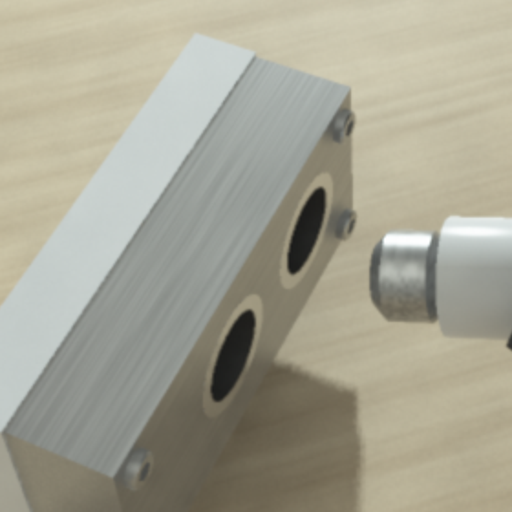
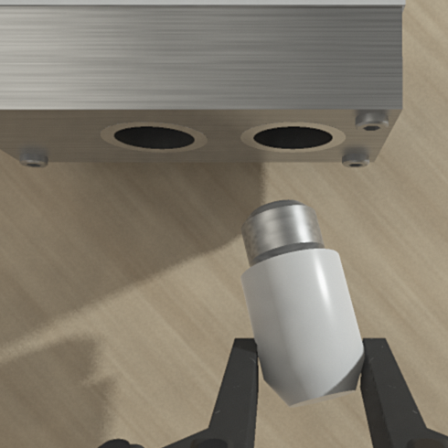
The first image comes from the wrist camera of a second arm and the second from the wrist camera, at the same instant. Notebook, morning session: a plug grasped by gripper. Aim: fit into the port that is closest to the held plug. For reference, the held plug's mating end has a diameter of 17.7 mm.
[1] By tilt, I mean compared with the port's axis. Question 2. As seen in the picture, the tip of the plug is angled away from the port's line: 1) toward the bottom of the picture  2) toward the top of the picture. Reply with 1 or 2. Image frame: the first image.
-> 1
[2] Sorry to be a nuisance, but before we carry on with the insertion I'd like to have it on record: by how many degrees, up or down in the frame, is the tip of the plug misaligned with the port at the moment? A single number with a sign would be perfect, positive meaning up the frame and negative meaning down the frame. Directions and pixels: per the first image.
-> -17°
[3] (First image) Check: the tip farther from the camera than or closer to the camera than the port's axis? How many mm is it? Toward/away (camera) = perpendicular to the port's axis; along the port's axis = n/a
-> 1.9 mm closer
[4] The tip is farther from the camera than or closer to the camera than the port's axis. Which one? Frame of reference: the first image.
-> Closer
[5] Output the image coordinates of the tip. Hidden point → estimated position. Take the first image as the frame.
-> (377, 275)
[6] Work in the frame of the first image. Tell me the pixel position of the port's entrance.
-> (306, 230)
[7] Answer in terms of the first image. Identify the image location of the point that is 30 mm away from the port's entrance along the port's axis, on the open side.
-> (448, 280)
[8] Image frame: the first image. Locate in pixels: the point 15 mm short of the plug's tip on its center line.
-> (454, 277)
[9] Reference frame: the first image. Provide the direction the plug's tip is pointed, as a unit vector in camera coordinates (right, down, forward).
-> [-0.95, -0.02, 0.30]
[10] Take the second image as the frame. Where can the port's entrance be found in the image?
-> (293, 138)
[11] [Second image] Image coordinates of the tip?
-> (275, 211)
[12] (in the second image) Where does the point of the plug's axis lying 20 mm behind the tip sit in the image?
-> (296, 292)
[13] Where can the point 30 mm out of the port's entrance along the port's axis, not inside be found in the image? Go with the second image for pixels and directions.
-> (293, 267)
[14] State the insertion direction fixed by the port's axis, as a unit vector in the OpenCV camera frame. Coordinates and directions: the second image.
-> [0.00, -1.00, 0.02]
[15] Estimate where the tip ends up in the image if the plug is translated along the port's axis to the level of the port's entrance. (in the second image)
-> (275, 138)
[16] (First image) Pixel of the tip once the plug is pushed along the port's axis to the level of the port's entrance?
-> (298, 246)
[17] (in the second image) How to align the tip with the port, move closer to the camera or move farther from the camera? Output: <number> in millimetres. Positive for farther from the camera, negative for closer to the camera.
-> -0.4
